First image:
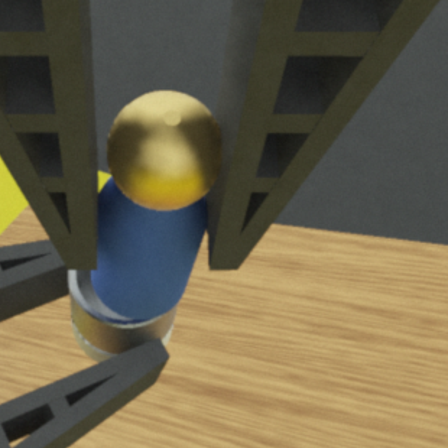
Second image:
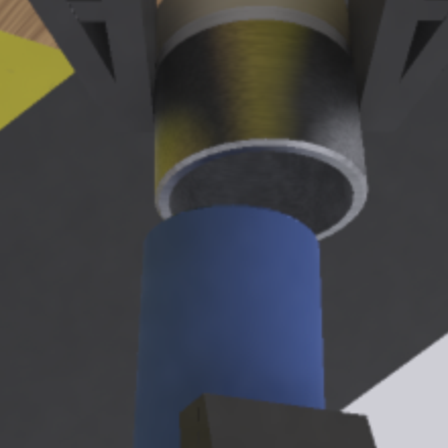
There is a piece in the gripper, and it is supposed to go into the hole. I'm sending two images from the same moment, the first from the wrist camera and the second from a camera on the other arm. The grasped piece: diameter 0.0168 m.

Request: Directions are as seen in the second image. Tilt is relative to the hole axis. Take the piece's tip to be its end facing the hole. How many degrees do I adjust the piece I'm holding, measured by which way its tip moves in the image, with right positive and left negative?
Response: -2°

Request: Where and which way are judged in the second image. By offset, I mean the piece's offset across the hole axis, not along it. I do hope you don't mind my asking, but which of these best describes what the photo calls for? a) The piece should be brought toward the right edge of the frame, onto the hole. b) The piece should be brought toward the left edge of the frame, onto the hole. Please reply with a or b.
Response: a

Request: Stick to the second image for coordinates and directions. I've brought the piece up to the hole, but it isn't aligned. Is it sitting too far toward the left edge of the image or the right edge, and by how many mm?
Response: The left edge, 3 mm

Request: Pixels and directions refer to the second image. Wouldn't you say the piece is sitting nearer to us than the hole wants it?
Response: No
